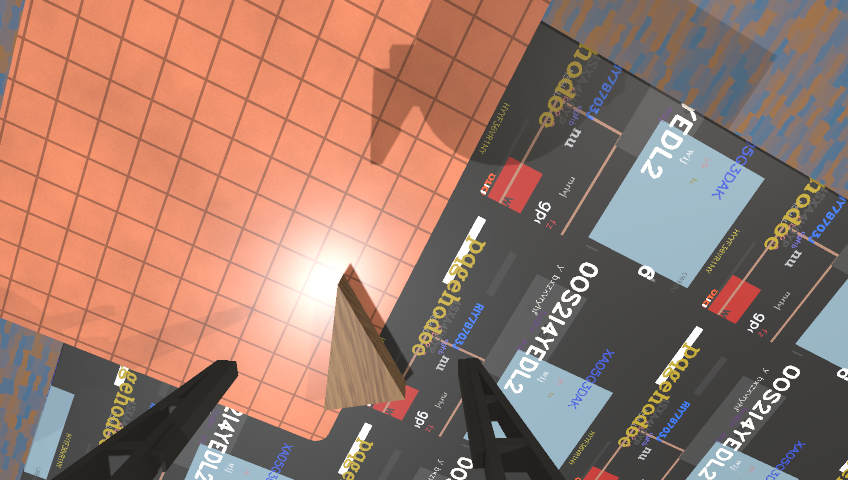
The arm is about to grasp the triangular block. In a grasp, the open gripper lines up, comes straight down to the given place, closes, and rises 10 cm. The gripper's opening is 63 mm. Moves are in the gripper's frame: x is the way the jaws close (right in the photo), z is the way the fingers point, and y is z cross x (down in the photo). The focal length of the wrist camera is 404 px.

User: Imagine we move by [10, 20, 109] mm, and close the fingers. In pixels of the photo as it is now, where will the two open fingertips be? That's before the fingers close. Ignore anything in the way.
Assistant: [343, 291] and [456, 290]

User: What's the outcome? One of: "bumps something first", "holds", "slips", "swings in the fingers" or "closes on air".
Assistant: bumps something first
